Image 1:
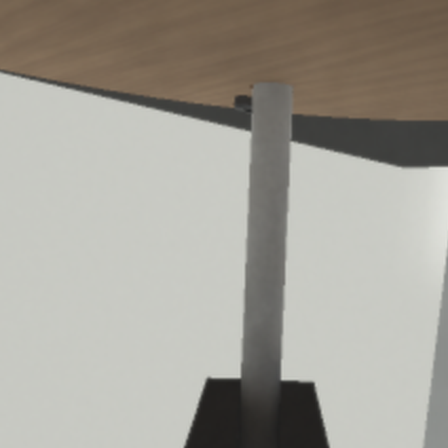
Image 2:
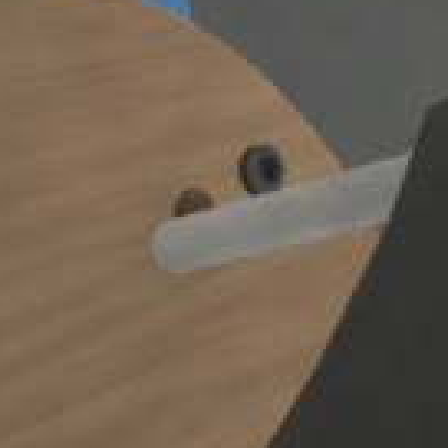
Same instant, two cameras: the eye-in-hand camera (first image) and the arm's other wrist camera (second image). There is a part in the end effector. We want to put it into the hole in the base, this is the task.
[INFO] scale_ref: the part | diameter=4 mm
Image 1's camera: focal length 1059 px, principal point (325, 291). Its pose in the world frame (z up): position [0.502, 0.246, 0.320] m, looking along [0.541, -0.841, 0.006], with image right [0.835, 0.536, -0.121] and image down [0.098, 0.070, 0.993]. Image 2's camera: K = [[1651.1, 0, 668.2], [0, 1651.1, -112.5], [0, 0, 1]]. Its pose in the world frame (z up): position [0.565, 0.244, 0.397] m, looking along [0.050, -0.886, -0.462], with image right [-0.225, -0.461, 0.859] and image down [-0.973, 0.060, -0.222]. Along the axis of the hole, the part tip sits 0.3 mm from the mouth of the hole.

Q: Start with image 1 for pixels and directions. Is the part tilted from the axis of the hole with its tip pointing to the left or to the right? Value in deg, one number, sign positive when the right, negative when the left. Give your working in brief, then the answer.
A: Tip at (273, 86)
30 mm back along its center line: (260, 384)
If it were straight, that would be at (237, 382)
The difference has a component of 23.2 px to the right
At about 9.95 px/mm, that's 23.2 / 9.95 = 2.3 mm
Its back end leans asin(2.3 / 30) = 4° that way, so its tip points to the left
So: -4
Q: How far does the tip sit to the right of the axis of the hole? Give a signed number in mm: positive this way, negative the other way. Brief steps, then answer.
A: Tip at (273, 86), hole at (271, 89)
Gap along the axis ≈ 0.3 mm
Pushed straight in, it lands at (273, 83)
Its miss has a component of 1.5 px to the right
Scale that way ≈ 9.83 px/mm
Offset = 1.5 / 9.83 = 0.2 mm
So: 0.2
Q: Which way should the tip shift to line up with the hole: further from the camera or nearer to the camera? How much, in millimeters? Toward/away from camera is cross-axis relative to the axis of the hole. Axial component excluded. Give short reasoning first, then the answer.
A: Image 1: tip at (273, 86), hole at (271, 89)
Image 2: tip at (173, 247), hole at (195, 218)
Let g be the gap along the axis, d the offset away from image 1's camera, and s the offset to the right in image 1
s ≈ 0.2 mm
In image 1 it looks -0.3 mm out along the axis: 0.98 g + 0.17 d = -0.3
In image 2 it looks 1.8 mm across the axis (down is positive): -0.57 d - 0.82 s = 1.8
Solving: g = 0.3 mm, d = -3.4 mm
So: 3.4 mm further
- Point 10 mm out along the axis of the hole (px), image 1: (259, 185)
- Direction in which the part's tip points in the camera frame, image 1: [0.04, -1.00, -0.01]
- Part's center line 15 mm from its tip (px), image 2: (315, 209)
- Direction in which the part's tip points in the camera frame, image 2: [-0.82, 0.29, 0.49]
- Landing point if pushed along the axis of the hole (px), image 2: (170, 247)
